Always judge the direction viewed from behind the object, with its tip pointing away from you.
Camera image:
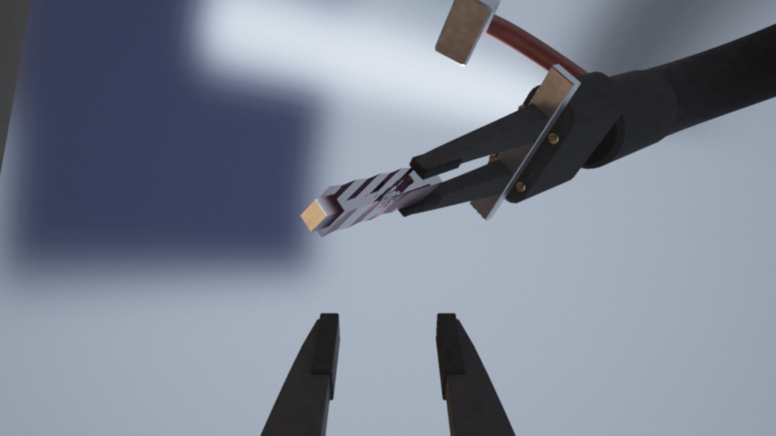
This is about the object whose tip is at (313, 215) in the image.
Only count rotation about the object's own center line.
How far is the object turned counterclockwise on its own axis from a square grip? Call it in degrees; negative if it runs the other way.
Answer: 14
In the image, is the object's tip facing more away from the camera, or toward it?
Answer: Toward
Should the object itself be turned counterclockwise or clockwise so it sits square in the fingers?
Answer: Clockwise
